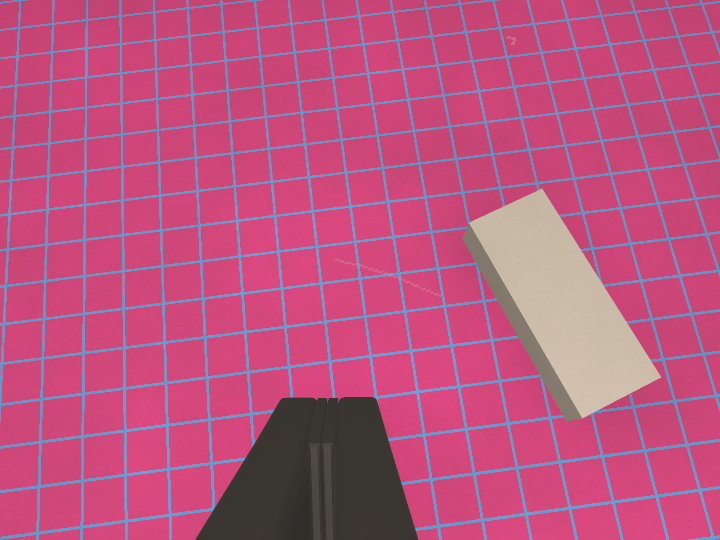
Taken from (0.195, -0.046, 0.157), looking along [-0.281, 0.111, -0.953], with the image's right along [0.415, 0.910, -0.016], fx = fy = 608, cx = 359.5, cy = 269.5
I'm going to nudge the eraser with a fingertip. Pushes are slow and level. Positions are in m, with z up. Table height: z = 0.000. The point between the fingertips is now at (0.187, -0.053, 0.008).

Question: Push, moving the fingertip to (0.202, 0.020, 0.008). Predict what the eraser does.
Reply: It slides, and turns counterclockwise by about 45° (seen from above).

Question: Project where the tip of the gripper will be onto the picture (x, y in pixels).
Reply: (629, 375)

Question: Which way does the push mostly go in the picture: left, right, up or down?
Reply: right

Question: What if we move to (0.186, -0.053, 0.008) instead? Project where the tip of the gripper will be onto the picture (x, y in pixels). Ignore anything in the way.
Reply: (327, 441)

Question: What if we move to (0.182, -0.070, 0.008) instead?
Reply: (253, 458)

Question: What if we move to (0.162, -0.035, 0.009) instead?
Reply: (355, 318)
